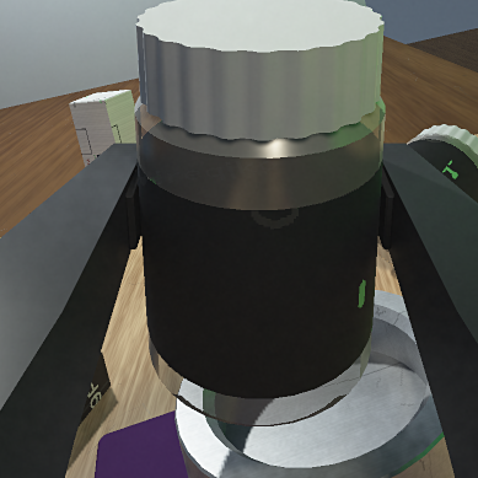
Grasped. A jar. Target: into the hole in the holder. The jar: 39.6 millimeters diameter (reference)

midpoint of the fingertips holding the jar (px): (259,162)

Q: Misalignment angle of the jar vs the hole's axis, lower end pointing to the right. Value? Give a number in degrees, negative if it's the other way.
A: -11

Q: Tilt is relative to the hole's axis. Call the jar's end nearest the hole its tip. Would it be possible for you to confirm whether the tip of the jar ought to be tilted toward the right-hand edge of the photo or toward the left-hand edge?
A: It ought to be tilted toward the right-hand edge.
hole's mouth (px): (316,368)

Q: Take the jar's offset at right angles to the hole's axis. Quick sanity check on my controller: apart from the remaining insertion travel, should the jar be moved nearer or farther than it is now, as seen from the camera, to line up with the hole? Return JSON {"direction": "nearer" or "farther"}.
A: {"direction": "farther"}
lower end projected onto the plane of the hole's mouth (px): (275,401)

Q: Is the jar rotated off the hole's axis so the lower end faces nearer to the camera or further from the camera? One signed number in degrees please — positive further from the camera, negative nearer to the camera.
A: 11

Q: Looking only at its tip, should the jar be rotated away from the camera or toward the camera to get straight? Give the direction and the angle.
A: Toward the camera, 11°
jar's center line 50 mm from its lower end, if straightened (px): (197,70)
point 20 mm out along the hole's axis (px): (295,272)
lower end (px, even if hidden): (259,336)

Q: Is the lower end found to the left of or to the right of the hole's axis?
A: left

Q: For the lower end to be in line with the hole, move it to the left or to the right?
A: right
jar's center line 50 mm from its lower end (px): (259,76)
